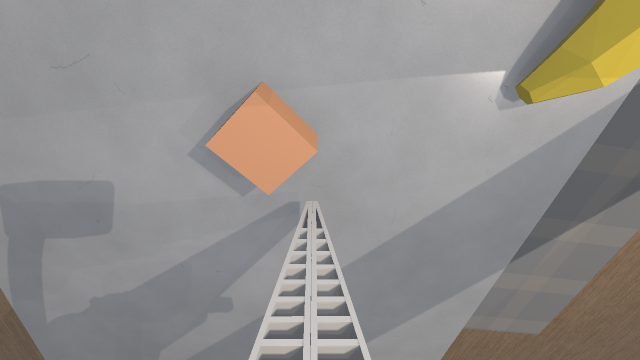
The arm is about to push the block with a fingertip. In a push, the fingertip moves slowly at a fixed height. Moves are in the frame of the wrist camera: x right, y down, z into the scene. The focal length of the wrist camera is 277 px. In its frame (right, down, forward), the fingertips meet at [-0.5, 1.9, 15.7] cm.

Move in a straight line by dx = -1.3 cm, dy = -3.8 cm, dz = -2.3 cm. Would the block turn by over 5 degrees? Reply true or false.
true

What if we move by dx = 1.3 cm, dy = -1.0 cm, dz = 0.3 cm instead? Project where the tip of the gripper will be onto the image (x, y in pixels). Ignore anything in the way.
[334, 195]

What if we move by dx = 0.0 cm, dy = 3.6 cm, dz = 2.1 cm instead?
[312, 264]
